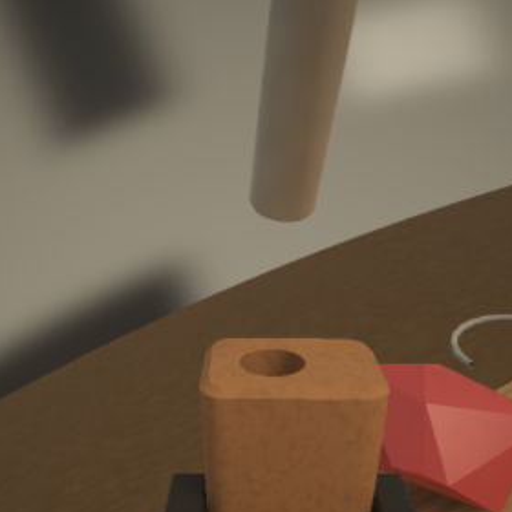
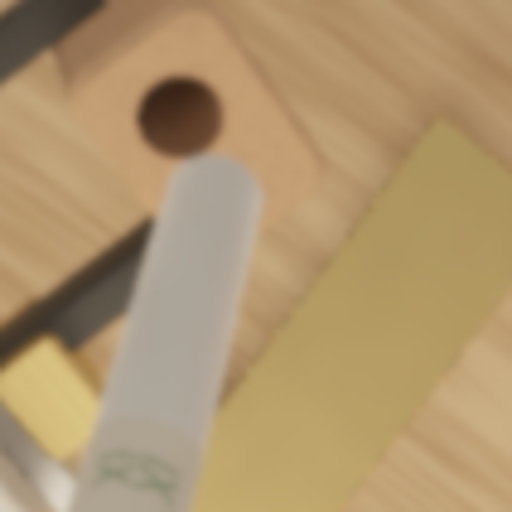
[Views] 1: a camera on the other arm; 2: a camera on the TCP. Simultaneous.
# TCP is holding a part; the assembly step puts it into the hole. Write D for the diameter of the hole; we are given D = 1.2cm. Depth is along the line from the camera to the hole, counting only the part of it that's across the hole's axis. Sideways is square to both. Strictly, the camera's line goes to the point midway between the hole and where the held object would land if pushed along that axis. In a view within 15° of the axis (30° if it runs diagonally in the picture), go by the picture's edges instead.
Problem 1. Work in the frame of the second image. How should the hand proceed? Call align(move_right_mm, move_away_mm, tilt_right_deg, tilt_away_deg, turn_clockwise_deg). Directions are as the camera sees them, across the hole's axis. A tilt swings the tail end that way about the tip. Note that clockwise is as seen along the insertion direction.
align(0.8, -1.2, 25, -8, 0)

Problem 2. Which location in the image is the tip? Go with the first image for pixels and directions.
(281, 204)

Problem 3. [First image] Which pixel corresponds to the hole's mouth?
(272, 362)

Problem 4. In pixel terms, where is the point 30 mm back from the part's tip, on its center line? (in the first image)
(309, 29)

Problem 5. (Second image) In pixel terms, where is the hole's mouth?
(180, 117)

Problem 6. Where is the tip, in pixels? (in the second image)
(216, 189)

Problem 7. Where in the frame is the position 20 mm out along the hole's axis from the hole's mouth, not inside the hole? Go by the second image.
(205, 156)

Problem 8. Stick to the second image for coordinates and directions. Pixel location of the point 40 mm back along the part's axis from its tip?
(150, 433)

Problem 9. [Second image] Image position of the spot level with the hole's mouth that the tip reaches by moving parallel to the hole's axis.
(180, 128)

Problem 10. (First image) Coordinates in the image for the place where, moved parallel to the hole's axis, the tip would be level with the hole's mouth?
(279, 364)

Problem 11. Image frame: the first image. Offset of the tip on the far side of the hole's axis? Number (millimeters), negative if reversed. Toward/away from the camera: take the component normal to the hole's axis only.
-0.8
